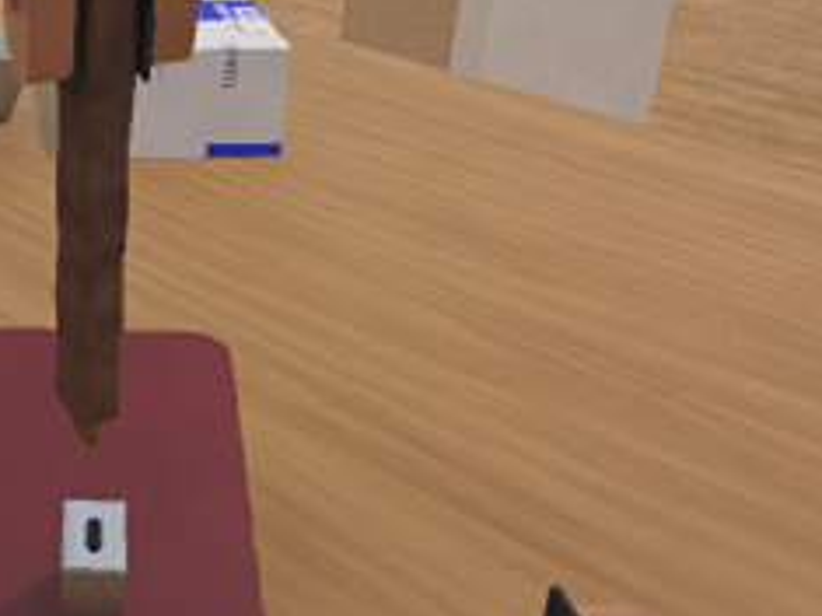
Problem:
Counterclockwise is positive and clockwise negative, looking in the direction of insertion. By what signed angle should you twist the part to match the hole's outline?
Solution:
-24.3°

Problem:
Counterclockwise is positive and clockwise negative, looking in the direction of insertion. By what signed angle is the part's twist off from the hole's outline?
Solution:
+24.3°

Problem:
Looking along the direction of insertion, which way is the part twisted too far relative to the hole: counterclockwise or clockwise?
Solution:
counterclockwise

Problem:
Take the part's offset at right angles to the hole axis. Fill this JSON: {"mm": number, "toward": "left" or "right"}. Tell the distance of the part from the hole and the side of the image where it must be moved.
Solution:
{"mm": 1.5, "toward": "right"}
